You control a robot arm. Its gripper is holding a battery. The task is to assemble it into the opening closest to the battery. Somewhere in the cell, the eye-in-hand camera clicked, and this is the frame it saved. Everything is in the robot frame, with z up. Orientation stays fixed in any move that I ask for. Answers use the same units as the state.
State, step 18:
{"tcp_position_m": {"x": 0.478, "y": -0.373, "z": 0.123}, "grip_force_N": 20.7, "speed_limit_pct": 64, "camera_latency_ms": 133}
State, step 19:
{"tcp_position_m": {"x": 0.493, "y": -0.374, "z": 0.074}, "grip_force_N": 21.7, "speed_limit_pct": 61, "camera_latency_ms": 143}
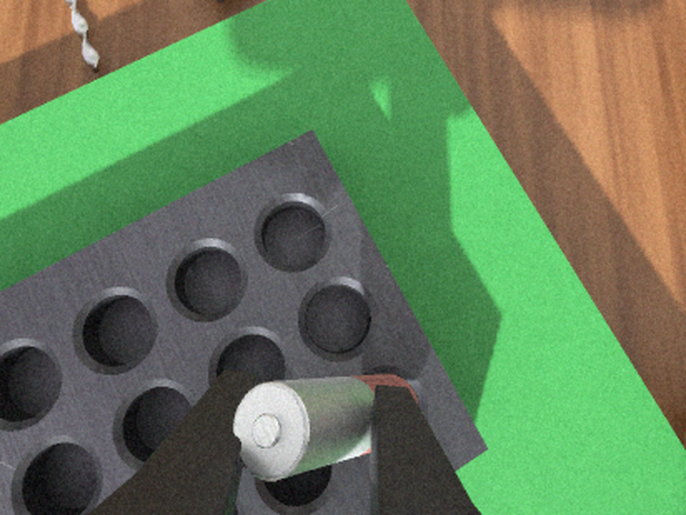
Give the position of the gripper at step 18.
{"x": 0.478, "y": -0.373, "z": 0.123}
